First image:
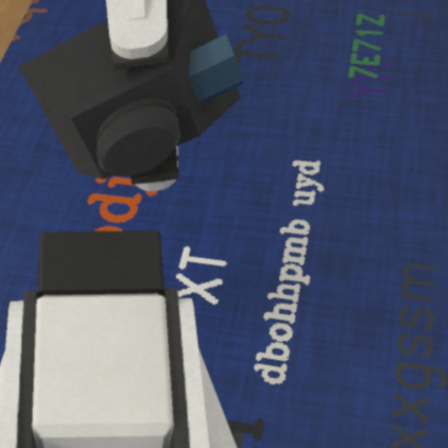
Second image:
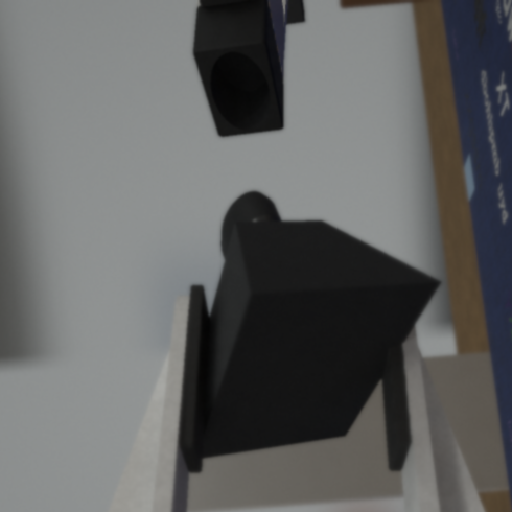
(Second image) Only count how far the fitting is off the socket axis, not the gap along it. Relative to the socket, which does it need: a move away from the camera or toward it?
toward
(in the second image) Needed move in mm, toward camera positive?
7 mm
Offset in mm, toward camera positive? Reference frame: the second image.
-7 mm
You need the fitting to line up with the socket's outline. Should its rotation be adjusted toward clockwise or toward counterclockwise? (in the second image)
It should be adjusted toward counterclockwise.
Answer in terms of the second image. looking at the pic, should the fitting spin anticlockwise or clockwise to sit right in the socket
anticlockwise
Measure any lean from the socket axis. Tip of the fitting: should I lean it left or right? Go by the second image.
Right.
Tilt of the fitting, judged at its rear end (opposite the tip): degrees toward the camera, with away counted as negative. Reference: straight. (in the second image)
4°
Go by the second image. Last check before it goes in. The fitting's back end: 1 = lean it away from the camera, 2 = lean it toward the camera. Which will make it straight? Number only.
1
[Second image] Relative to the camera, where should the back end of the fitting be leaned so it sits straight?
Away from the camera
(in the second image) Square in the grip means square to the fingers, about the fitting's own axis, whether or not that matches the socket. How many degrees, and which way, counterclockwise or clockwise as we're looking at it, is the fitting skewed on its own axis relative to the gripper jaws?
17 degrees clockwise
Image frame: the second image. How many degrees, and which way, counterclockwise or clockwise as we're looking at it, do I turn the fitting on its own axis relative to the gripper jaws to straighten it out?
17 degrees counterclockwise
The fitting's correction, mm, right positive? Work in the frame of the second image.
-2 mm
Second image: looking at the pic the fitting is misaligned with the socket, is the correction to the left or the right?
to the left
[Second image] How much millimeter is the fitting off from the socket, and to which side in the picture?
2 mm to the right
